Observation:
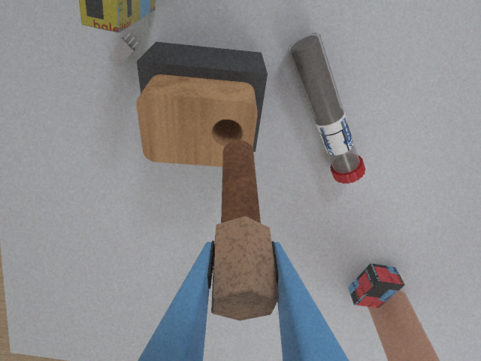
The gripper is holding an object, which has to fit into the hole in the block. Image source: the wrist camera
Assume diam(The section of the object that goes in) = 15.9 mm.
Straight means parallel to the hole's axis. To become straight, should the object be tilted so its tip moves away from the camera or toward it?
It should be tilted so its tip moves away from the camera.
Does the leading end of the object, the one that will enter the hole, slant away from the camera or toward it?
toward
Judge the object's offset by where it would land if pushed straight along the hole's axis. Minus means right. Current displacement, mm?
-6.1 mm
